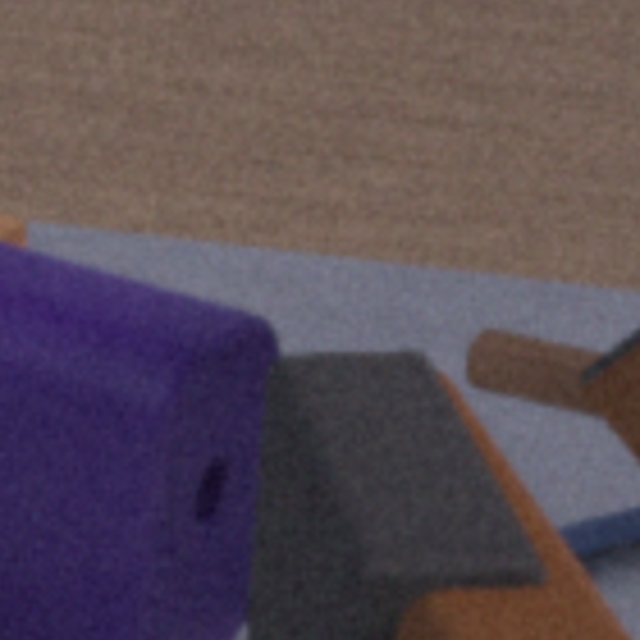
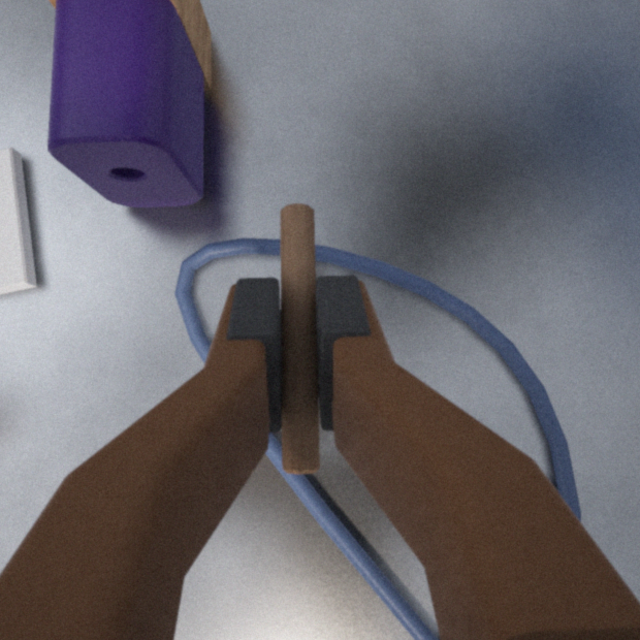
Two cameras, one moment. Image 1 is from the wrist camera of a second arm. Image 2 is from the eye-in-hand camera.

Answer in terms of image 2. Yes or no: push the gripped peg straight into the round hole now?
No. Tilt the gripped peg's back end 3° farther from the camera, pivoting on its leading end. Move the gripped peg 41 mm left and 17 mm farther from the camera. Then slide it straight in.
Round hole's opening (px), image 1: [214, 492]
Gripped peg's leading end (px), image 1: [475, 356]
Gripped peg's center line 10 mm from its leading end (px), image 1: [550, 374]
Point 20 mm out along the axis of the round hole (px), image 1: [368, 545]
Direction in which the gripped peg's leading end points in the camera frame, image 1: [-0.79, -0.23, 0.57]
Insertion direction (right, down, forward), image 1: [-0.79, -0.27, 0.55]
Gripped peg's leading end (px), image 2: [297, 208]
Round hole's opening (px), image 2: [127, 174]
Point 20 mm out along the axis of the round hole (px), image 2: [125, 250]
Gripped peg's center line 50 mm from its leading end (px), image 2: [300, 427]
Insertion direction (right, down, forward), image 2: [-0.03, -0.98, 0.18]
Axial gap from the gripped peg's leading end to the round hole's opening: 13 mm
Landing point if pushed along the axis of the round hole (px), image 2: [295, 156]
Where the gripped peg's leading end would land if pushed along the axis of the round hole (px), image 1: [383, 330]
